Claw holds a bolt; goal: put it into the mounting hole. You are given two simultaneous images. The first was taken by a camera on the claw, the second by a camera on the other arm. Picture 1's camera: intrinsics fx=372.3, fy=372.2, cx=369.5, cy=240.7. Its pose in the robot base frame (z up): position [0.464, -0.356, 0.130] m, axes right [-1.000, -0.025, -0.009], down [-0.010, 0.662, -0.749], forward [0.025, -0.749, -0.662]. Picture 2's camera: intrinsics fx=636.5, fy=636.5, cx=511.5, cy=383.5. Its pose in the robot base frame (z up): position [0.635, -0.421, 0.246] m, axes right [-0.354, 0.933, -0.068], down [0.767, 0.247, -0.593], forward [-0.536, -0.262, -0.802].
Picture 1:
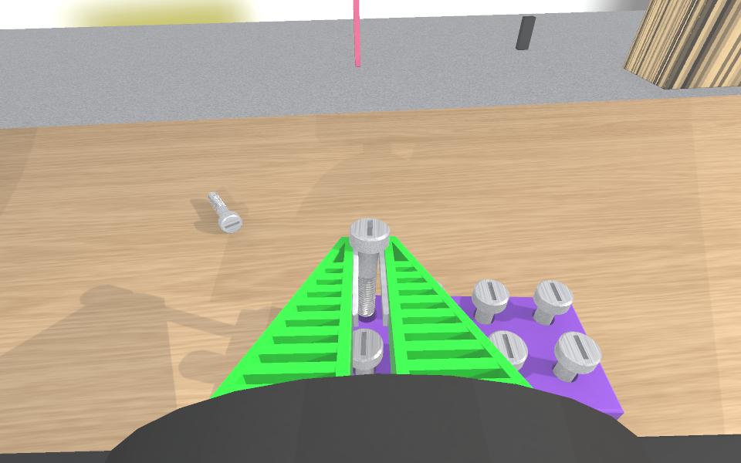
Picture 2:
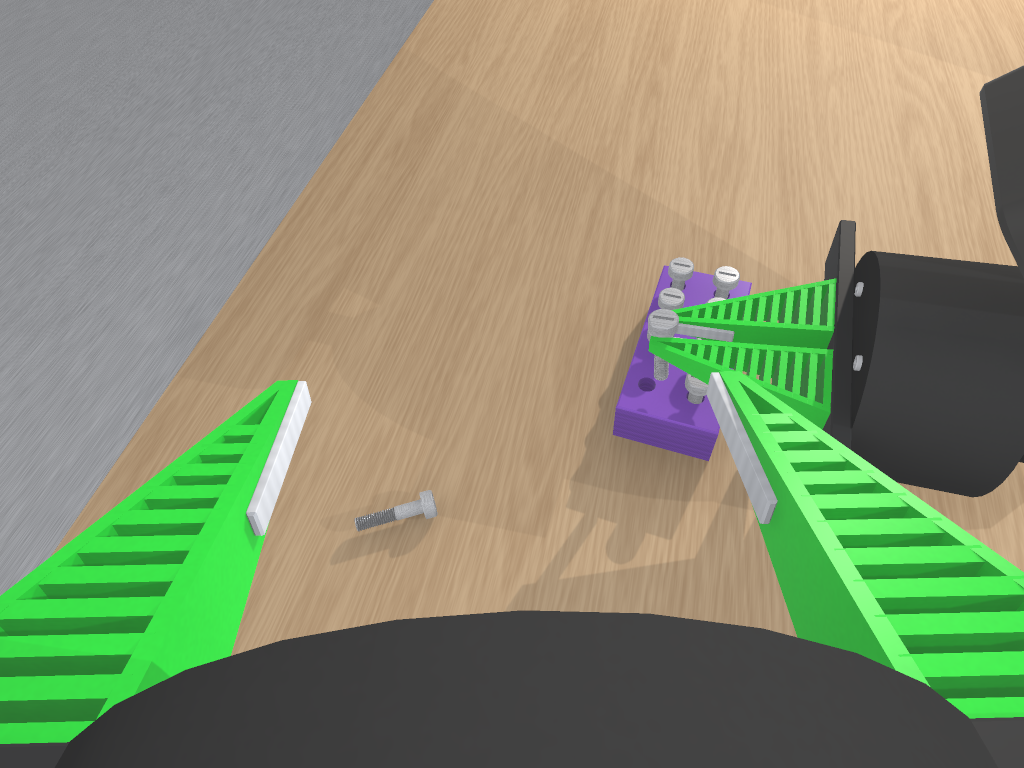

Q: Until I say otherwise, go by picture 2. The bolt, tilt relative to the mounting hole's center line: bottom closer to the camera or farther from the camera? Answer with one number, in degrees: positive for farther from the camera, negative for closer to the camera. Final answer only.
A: -3
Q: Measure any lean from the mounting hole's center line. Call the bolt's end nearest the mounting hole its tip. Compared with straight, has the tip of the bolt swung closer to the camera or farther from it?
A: closer
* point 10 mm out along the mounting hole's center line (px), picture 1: (366, 295)
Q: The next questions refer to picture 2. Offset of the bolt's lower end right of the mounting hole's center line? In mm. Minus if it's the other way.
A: 5.0
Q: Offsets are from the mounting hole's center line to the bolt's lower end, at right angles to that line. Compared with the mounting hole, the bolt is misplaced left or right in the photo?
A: Right
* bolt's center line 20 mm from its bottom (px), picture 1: (368, 263)
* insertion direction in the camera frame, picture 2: [0.07, 0.59, 0.80]
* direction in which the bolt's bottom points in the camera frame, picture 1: [-0.05, 0.81, 0.58]
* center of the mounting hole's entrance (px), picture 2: (646, 384)
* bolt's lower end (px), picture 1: (365, 310)
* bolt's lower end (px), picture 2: (660, 375)
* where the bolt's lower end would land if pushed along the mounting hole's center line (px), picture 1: (365, 325)
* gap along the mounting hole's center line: 8.5 mm
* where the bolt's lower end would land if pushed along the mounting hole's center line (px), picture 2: (658, 387)
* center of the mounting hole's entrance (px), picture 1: (366, 314)
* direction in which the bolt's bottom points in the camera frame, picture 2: [0.14, 0.65, 0.74]
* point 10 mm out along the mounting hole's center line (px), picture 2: (649, 370)
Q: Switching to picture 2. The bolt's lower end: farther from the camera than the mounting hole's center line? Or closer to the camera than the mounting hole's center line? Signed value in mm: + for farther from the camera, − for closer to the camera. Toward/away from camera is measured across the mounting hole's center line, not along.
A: -0.6
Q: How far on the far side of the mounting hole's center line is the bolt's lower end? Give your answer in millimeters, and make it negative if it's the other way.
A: -0.6
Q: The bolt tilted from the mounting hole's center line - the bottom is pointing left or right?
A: right
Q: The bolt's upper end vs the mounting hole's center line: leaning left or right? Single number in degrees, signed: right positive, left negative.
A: -6
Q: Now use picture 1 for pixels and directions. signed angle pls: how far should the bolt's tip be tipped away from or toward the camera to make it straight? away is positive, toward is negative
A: +6°
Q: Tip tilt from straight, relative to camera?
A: 6° toward the camera.
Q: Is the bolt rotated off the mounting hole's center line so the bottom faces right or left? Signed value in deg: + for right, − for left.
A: -3
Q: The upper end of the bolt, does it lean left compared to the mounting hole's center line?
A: no
